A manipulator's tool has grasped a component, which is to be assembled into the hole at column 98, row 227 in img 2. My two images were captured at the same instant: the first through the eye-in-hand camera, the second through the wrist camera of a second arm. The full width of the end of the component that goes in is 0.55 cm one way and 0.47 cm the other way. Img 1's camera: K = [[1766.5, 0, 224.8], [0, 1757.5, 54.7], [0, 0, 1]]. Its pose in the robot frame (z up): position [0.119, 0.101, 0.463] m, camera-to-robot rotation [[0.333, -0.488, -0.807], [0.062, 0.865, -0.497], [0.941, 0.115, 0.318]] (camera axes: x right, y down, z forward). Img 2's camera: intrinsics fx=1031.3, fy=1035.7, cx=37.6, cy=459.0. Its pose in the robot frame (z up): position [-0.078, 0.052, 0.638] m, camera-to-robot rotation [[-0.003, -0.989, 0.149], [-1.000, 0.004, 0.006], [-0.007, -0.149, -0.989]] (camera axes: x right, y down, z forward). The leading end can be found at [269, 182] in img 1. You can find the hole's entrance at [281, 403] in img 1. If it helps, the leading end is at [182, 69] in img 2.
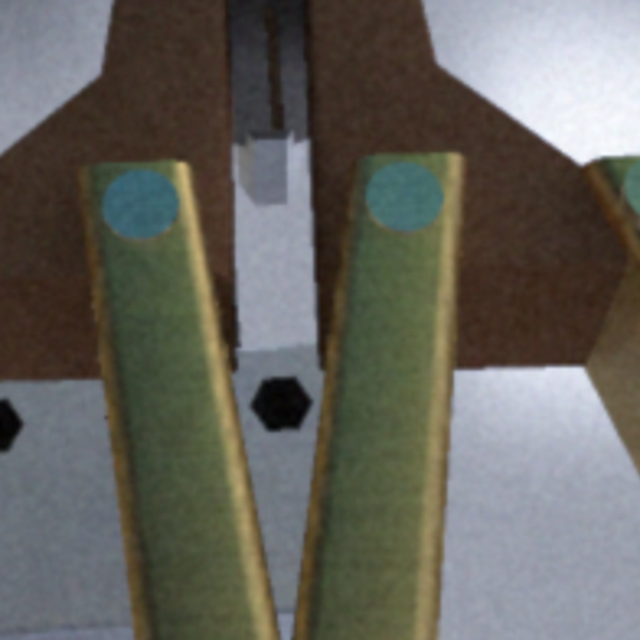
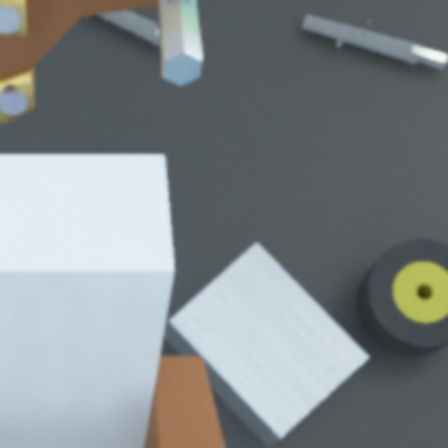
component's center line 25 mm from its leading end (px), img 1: [268, 39]
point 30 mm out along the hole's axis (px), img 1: [278, 287]
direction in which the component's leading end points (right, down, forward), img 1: [0.02, 0.50, 0.87]
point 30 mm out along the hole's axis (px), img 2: [91, 51]
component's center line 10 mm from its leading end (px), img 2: [177, 16]
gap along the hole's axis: 26.4 mm
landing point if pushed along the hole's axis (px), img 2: [198, 227]
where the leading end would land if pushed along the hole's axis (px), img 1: [273, 295]
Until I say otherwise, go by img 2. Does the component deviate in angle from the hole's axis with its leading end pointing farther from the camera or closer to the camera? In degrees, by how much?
farther, 0.7°
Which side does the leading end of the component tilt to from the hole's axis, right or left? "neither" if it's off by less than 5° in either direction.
neither
